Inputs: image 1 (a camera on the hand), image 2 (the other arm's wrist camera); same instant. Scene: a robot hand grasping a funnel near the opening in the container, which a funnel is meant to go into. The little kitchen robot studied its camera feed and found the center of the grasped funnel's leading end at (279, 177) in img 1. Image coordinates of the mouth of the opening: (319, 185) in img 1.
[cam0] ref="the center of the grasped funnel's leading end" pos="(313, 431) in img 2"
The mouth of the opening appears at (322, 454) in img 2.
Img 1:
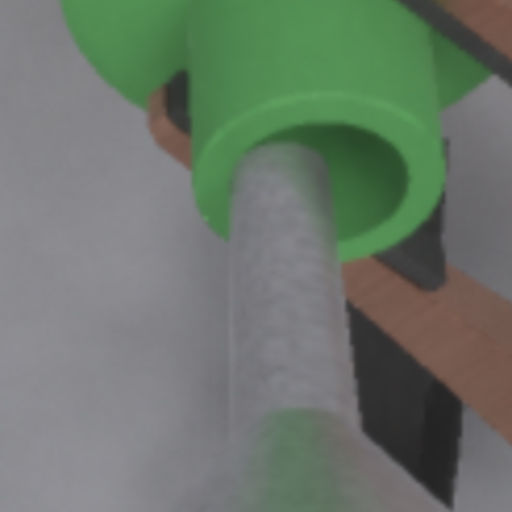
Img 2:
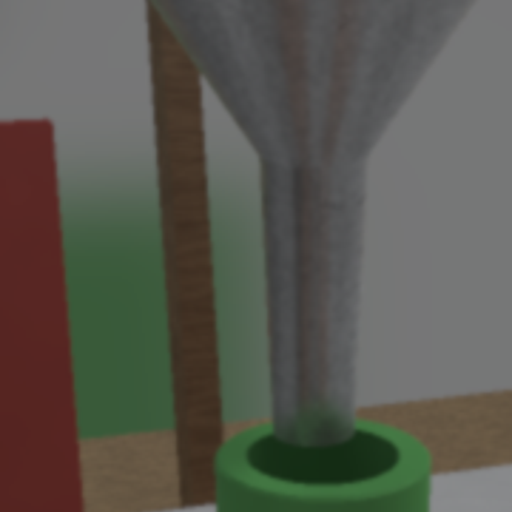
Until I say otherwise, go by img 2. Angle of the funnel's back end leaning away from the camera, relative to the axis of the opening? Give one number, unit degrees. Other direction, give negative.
0

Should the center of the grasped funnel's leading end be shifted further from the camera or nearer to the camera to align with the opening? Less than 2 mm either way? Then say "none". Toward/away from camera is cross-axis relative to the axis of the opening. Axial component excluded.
Nearer

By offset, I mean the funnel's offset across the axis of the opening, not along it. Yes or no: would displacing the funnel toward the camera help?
Yes

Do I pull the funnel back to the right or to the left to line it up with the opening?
right

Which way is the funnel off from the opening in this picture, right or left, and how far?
Left, 1.0 mm

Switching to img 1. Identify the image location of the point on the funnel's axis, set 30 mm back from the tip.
(295, 443)

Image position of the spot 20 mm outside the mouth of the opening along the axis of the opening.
(331, 356)

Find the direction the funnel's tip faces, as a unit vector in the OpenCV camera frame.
[-0.01, -0.83, 0.56]

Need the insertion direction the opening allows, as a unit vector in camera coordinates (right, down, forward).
[-0.01, -0.83, 0.56]

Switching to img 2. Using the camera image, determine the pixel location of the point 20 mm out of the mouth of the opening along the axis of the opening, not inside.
(323, 274)

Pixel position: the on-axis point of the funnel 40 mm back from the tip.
(314, 60)

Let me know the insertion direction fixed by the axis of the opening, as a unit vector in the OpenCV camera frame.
[0.01, 0.92, 0.38]

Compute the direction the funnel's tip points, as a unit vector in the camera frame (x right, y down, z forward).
[0.01, 0.92, 0.38]

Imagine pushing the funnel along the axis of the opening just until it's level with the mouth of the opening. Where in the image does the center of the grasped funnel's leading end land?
(313, 439)

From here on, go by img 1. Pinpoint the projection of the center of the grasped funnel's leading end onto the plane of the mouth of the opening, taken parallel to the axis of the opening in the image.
(279, 168)

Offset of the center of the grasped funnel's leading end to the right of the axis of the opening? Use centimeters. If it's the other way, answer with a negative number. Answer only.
-0.35
